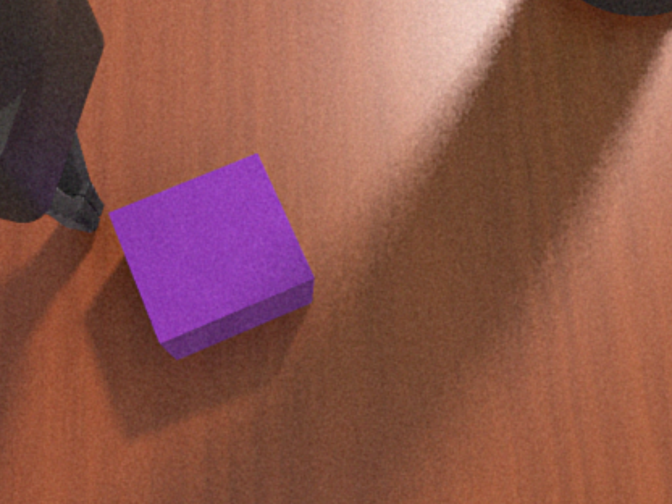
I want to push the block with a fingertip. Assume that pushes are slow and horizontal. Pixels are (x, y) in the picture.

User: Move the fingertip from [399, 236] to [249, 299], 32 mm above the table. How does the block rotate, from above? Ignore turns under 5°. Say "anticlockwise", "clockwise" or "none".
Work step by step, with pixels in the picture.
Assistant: In the picture, it goes mostly left.
The center of mass is at [215, 260]. Projected to the push's height, it's at [212, 252].
The push's line passes below the center of mass.
Pushing left, below the center of mass, turns it clockwise.
Answer: clockwise
